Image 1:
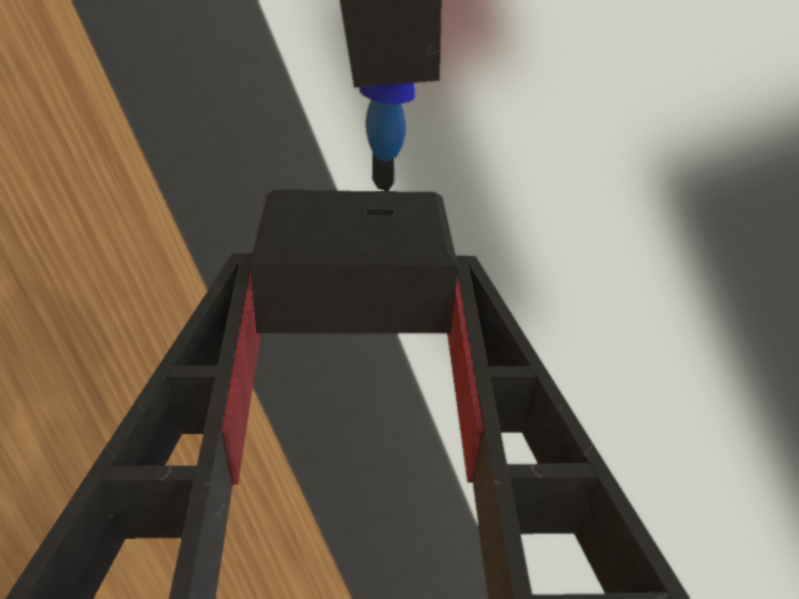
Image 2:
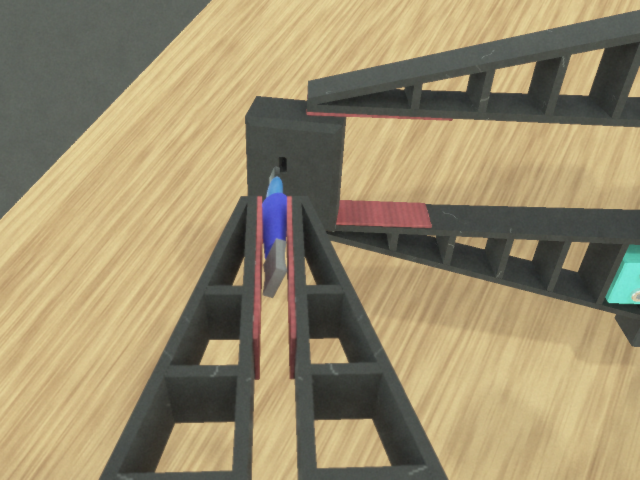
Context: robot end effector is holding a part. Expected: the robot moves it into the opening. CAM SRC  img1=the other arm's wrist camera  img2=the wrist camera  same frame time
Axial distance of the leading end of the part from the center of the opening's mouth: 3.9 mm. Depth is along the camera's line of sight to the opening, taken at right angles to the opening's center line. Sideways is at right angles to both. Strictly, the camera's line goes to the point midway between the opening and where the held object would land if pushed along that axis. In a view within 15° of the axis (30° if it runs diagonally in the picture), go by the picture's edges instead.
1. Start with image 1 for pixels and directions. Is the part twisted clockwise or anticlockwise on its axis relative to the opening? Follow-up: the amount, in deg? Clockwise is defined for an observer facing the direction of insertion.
22 deg clockwise
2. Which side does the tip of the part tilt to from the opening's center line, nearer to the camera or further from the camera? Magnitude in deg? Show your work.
Tip at (383, 189)
10 mm back along its center line: (385, 141)
If it were straight, that would be at (384, 136)
The difference has a component of 4.1 px nearer to the camera
At about 2.18 px/mm, that's 4.1 / 2.18 = 1.9 mm
Its rear end leans asin(1.9 / 10) = 11° that way, so its tip points further from the camera
Answer: 11 deg further
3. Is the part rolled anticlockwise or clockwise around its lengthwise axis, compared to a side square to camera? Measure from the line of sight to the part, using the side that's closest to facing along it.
Clockwise
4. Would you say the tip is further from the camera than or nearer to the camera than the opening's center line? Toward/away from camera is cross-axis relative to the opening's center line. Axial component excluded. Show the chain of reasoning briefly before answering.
Image 1: tip at (383, 189), opening at (379, 211)
Image 2: tip at (274, 169), opening at (282, 165)
Let g be the gap along the axis, d the offset away from image 1's camera, and s the offset to the right in image 1
s ≈ 0.5 mm
In image 1 it looks 4.1 mm out along the axis: 0.89 g + 0.46 d = 4.1
In image 2 it looks -1.6 mm across the axis (right is positive): -0.97 d - 0.26 s = -1.6
Solving: g = 3.8 mm, d = 1.5 mm
Answer: Further
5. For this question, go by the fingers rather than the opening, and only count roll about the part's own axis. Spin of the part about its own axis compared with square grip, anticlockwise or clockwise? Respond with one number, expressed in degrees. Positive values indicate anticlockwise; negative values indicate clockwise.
-22
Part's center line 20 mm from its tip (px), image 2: (274, 210)
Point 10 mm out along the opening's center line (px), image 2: (275, 183)
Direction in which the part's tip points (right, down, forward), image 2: [-0.05, -0.59, 0.80]
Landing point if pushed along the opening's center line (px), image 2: (277, 162)
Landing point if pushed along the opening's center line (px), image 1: (382, 208)
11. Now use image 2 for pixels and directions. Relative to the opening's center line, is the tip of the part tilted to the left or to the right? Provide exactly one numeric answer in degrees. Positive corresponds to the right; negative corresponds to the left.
-10
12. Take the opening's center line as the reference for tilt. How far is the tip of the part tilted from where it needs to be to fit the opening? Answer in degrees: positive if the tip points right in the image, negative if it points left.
-10°
